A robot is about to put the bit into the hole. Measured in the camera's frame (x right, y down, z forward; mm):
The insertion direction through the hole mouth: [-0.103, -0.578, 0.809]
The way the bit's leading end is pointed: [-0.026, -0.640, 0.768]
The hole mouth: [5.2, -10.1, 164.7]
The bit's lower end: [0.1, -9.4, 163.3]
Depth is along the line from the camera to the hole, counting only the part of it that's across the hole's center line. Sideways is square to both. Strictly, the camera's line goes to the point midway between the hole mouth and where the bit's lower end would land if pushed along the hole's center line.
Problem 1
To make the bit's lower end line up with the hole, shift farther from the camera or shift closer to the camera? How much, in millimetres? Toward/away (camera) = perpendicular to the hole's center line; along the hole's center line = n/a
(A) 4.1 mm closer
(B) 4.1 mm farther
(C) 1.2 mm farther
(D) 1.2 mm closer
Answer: C

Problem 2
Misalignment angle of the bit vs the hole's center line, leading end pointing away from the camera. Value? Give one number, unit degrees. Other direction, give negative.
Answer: -3

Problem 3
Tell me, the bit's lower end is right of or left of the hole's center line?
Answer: Left

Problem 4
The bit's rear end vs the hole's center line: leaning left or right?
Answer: Left
